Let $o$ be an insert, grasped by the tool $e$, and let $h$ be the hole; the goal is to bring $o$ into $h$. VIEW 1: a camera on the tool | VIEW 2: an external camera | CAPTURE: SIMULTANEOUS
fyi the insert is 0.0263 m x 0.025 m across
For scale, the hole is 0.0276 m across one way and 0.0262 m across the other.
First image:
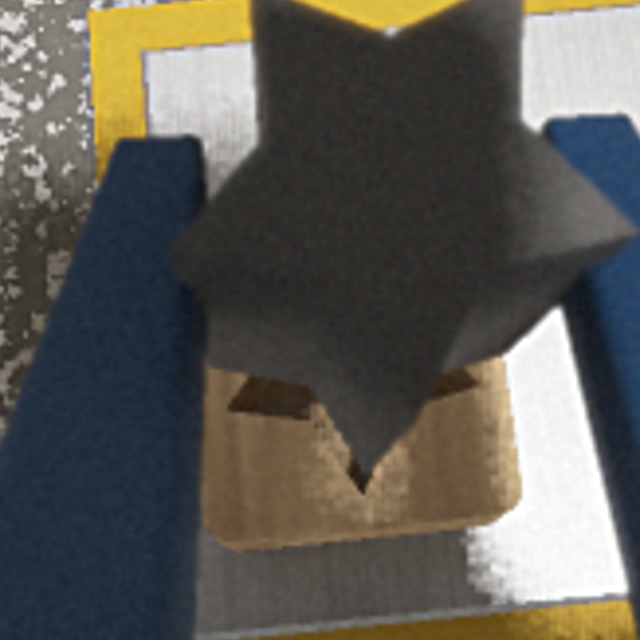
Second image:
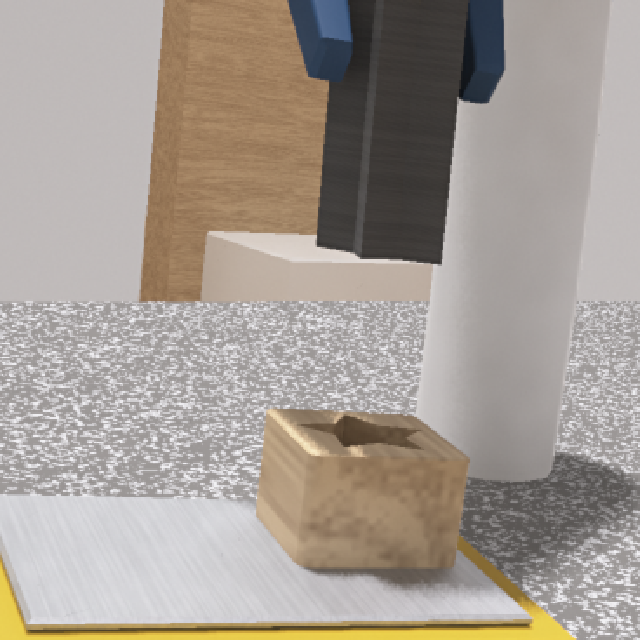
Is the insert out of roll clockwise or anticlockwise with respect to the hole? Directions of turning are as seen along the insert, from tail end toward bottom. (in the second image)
Clockwise
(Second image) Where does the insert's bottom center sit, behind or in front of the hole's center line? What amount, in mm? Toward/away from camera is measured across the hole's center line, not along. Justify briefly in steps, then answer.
Bottom at [385, 254], hole at [366, 432]
Gap along the axis ≈ 36.4 mm
Pushed straight in, it lands at [363, 431]
Its miss has a component of 1.4 px away from the viewer
Scale that way ≈ 1.17 px/mm
Offset = 1.4 / 1.17 = 1.2 mm
So: 1.2 mm behind
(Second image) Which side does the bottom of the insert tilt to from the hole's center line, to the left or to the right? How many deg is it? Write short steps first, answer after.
Bottom at [385, 254]
30 mm back along its center line: [399, 99]
If it were straight, that would be at [404, 100]
The difference has a component of 4.7 px to the left
At about 5.2 px/mm, that's 4.7 / 5.2 = 0.9 mm
Its tail end leans asin(0.9 / 30) = 2° that way, so its bottom points to the right
So: 2° right
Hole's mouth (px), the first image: [348, 354]
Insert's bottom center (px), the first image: [356, 311]
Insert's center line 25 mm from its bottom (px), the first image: [368, 269]
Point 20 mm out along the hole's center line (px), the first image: [350, 325]
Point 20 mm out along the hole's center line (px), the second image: [378, 336]
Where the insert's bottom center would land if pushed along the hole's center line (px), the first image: [351, 367]
